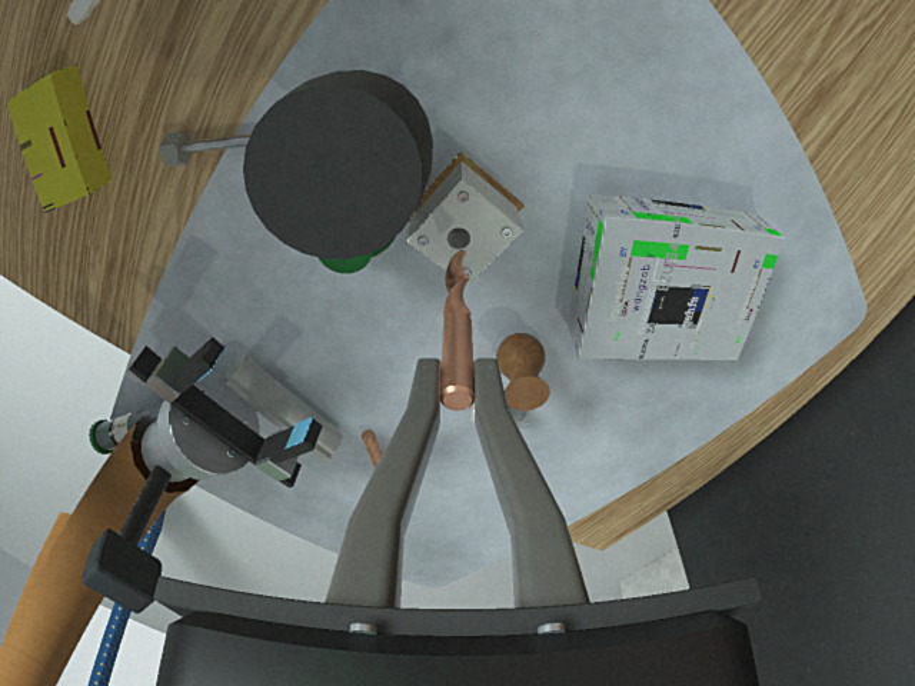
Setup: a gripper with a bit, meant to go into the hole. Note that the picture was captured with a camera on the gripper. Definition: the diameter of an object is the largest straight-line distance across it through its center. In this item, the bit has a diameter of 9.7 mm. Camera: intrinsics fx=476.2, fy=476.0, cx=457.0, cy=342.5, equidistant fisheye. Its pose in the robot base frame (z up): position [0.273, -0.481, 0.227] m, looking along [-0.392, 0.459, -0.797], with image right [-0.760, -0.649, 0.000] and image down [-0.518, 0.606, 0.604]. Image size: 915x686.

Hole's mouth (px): (458, 238)
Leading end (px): (457, 258)
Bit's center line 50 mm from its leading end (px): (457, 327)
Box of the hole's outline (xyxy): [446, 227, 470, 249]
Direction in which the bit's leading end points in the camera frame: [0.00, -0.60, 0.80]
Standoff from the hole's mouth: 16 mm
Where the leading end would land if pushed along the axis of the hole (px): (457, 241)
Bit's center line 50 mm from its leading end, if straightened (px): (457, 327)
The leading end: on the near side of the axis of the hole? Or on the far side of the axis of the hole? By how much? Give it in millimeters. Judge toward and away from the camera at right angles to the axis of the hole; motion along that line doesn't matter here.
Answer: Far side, 1 mm
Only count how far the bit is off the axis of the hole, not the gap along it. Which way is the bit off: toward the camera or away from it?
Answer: Away from the camera, 1 mm.
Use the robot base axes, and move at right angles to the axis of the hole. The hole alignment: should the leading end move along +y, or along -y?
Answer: -y
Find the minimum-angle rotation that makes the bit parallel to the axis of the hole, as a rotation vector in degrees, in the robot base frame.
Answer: [0, 0, 0]
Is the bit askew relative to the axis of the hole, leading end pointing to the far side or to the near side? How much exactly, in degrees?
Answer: 0°
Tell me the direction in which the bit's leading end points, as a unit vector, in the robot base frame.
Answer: [0.00, 0.00, -1.00]
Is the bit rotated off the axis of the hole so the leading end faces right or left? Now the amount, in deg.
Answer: 0°
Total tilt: 0°
